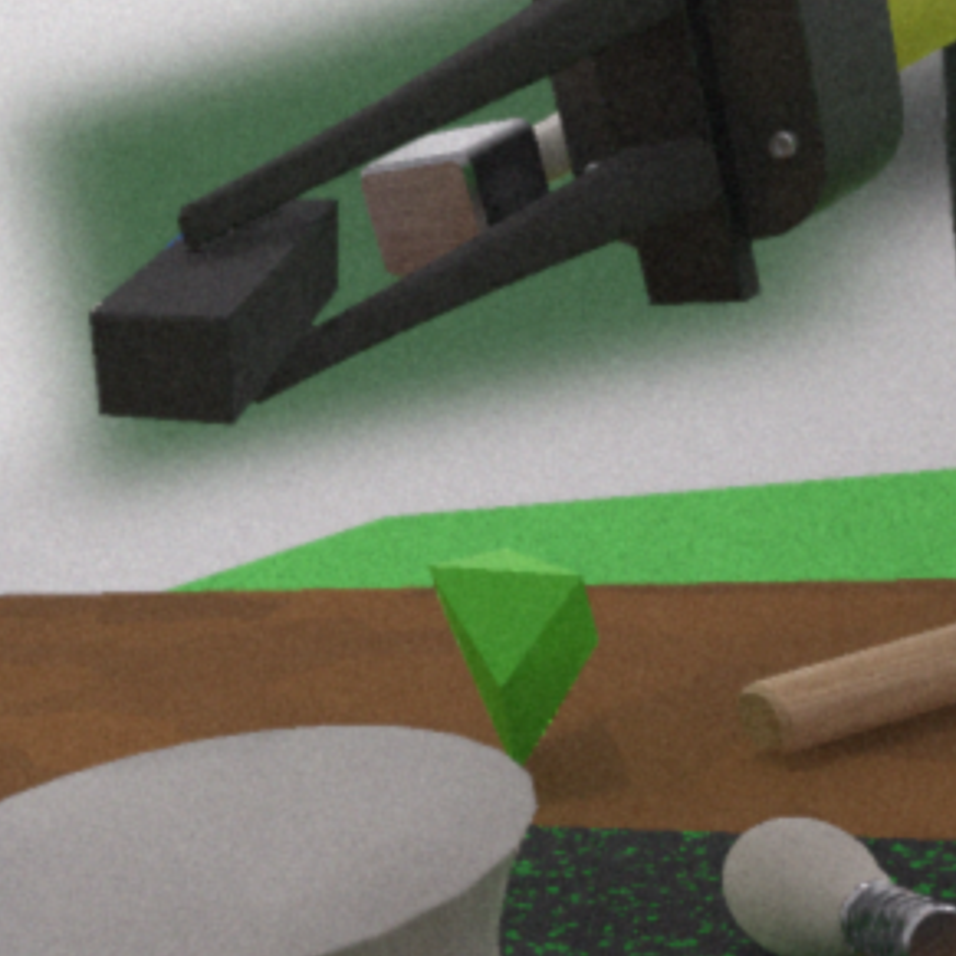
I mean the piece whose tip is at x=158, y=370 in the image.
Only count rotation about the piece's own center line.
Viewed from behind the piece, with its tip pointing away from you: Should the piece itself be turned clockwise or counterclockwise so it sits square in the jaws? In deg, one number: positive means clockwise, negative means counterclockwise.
17
